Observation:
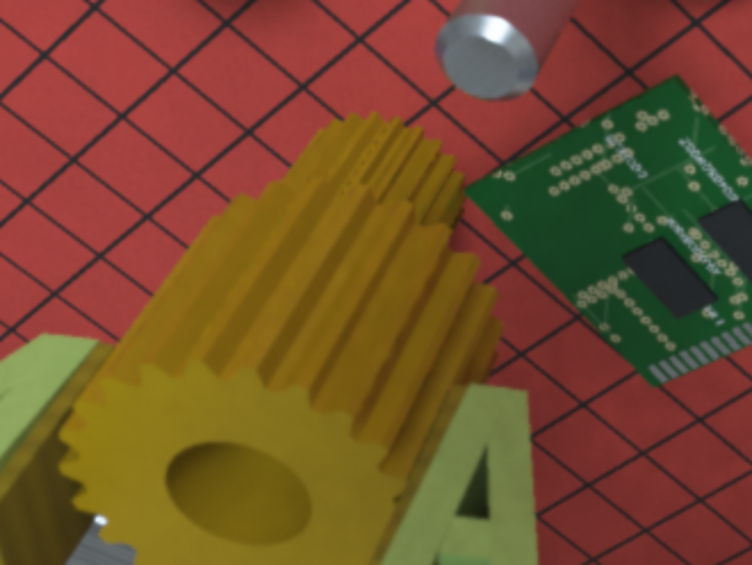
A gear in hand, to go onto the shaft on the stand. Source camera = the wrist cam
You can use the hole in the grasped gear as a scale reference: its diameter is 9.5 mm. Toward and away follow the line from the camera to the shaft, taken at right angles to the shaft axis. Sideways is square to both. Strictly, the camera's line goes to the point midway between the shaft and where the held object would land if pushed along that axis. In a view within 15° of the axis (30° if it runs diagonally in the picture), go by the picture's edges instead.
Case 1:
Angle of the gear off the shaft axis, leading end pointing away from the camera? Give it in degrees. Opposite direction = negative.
+2
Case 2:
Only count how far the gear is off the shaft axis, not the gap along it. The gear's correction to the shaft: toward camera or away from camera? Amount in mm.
Toward camera, 6 mm.
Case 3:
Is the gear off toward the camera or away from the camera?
away from the camera
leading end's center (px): (349, 302)
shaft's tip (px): (480, 67)
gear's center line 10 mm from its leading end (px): (294, 398)
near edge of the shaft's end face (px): (496, 41)
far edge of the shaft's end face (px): (465, 91)
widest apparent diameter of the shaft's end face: 78 px
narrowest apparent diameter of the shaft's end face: 58 px
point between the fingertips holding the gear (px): (293, 417)
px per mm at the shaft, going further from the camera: 9.0
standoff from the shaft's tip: 24 mm
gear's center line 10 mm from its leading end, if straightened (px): (290, 400)
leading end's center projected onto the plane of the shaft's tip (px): (464, 114)
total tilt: 3°
